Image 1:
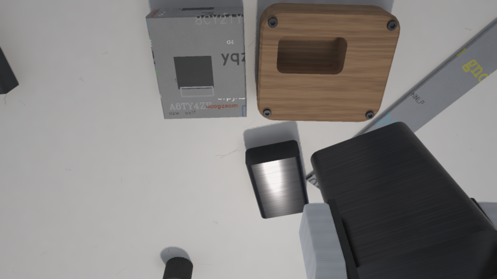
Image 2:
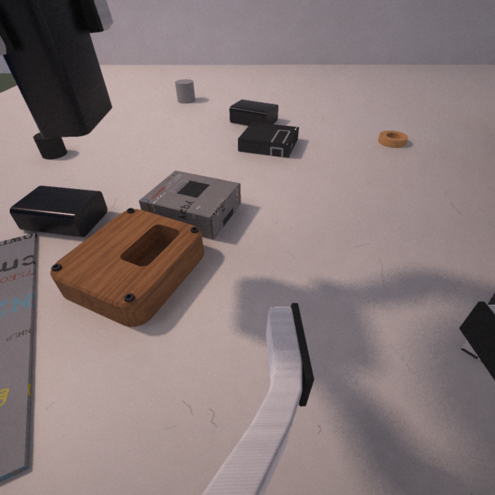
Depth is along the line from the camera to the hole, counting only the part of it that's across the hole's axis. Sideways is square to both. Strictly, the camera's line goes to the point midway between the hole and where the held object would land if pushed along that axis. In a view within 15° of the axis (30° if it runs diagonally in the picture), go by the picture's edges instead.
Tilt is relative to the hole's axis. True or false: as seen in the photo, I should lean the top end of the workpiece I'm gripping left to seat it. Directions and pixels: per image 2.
False
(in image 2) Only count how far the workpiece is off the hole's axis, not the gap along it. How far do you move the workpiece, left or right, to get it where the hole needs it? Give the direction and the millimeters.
14 mm right
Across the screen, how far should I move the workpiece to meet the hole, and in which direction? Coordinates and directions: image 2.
14 mm to the right
